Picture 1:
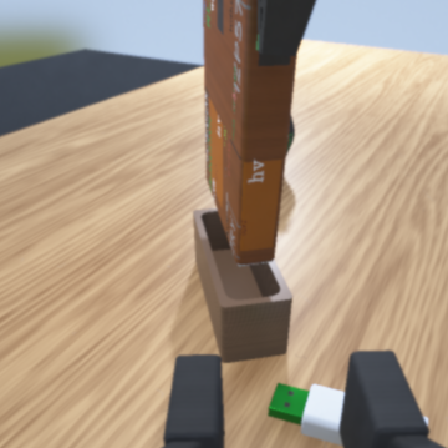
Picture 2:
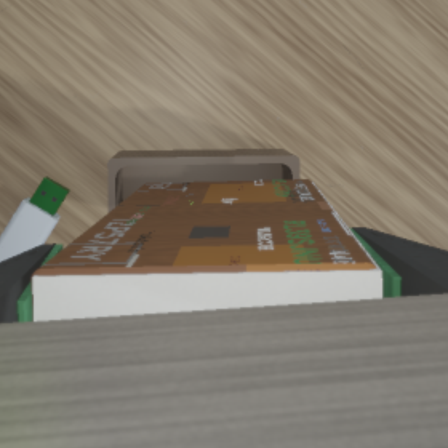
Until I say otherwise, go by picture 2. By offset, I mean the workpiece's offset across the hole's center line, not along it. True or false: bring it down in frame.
False
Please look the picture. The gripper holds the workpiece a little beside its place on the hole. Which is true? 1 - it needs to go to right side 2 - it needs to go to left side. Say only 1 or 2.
2
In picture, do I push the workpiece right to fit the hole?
No
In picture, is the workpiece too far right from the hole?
Yes
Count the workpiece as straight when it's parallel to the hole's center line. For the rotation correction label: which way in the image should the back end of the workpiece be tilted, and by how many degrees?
Right, 7°
